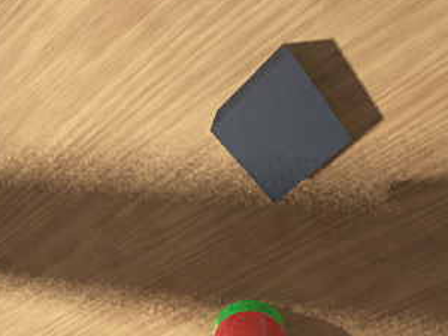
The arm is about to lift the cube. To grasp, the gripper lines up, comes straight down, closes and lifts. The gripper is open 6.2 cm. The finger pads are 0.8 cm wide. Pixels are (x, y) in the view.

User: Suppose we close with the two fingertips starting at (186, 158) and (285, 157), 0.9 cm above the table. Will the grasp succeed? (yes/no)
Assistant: no
